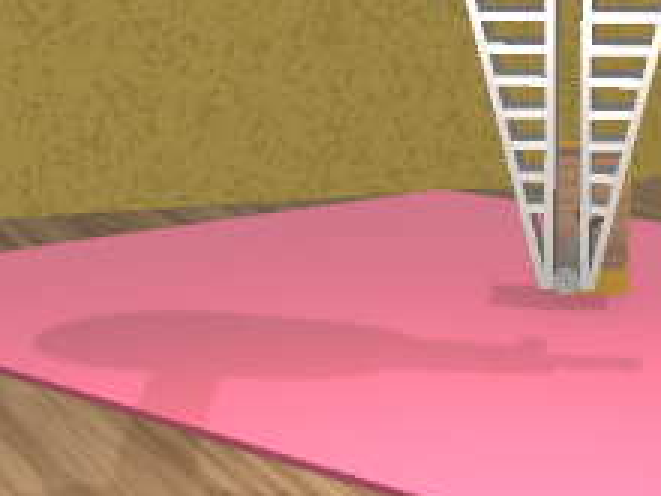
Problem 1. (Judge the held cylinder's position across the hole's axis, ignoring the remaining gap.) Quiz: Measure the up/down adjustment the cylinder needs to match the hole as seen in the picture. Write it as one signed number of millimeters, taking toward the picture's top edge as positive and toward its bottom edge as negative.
+1.8 mm
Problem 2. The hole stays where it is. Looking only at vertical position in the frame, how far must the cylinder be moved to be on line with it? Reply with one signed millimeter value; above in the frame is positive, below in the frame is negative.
+1.8 mm
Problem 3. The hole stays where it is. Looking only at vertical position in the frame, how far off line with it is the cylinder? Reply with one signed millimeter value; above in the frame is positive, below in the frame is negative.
-1.8 mm
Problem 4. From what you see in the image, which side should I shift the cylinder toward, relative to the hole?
The right
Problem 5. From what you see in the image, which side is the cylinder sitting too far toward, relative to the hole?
The left
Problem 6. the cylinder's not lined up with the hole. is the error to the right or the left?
to the left
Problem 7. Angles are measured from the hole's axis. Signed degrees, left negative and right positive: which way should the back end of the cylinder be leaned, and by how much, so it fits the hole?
+2°
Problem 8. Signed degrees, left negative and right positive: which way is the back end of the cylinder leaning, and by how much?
-2°
